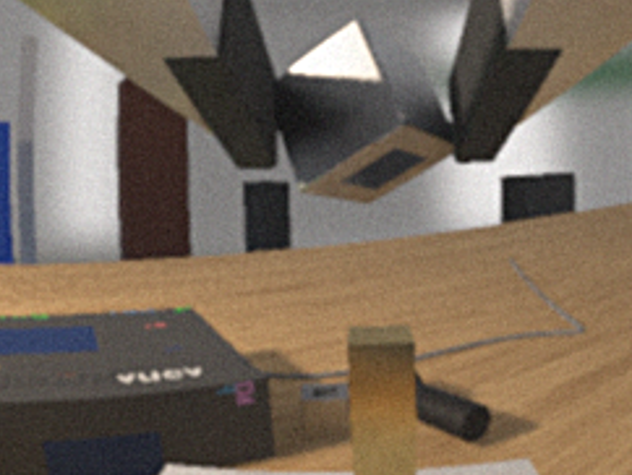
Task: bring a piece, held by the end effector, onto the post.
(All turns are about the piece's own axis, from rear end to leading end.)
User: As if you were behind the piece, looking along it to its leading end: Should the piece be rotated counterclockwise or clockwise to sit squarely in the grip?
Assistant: Counterclockwise
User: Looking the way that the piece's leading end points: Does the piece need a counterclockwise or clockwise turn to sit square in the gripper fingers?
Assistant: Counterclockwise
